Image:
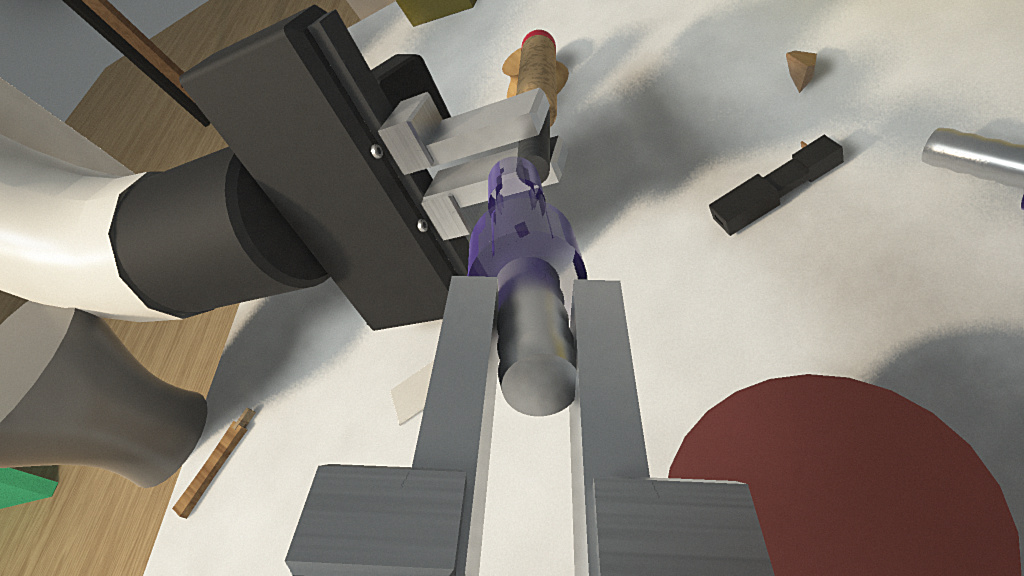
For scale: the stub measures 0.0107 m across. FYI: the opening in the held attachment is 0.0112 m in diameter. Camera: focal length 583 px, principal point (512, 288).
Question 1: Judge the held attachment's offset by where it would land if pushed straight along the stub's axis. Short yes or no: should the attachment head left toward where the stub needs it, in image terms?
No
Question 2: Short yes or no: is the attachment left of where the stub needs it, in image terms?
Yes
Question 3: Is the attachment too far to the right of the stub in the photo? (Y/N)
N
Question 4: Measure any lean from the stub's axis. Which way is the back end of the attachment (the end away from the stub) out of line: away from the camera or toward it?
Toward it
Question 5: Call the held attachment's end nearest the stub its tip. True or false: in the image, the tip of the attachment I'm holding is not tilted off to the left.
False
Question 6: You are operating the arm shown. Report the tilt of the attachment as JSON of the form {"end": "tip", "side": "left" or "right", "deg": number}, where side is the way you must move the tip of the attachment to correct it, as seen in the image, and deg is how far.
{"end": "tip", "side": "right", "deg": 4.6}
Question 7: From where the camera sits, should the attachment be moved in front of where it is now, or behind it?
behind
